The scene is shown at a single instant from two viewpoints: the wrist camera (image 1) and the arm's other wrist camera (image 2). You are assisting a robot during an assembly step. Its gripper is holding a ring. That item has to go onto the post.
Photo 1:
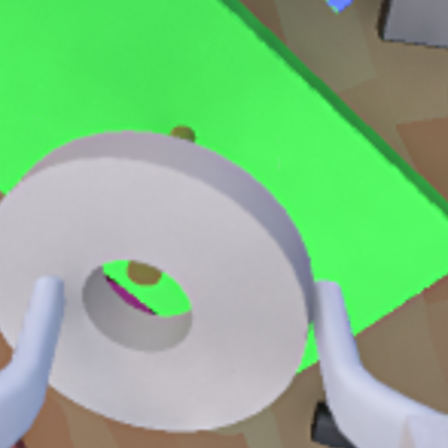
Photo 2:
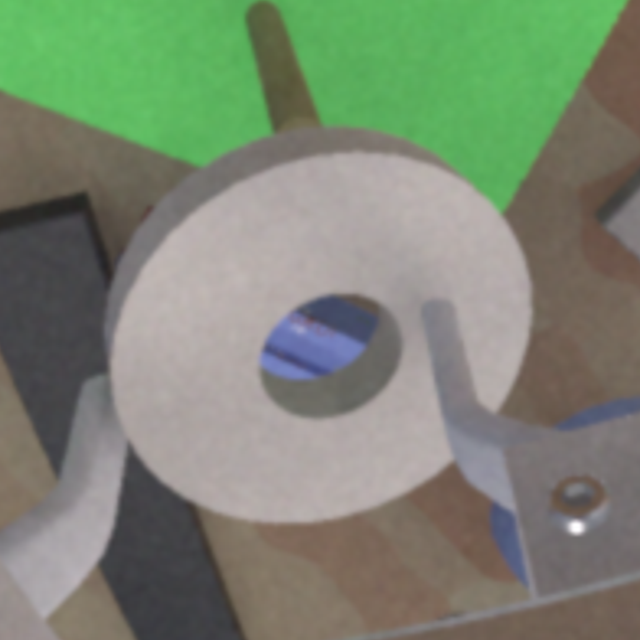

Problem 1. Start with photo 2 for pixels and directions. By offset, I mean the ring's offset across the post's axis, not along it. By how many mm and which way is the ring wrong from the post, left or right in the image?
4.2 mm left

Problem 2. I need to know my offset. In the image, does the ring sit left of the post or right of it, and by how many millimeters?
Left of it, 4.2 mm

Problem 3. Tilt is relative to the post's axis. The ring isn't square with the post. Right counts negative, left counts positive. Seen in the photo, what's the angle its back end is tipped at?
-8°

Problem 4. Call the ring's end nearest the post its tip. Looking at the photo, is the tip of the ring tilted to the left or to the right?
To the left.

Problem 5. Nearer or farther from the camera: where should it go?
nearer
